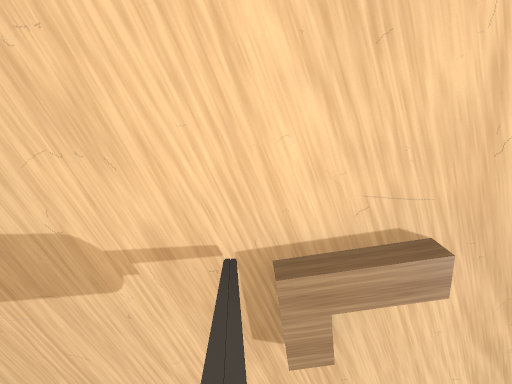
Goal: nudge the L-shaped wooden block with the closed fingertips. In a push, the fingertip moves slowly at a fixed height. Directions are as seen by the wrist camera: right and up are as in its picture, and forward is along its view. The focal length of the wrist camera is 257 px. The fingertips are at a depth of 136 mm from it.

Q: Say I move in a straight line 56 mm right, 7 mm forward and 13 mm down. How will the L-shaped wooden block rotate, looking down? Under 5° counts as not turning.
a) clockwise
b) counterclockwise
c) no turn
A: a
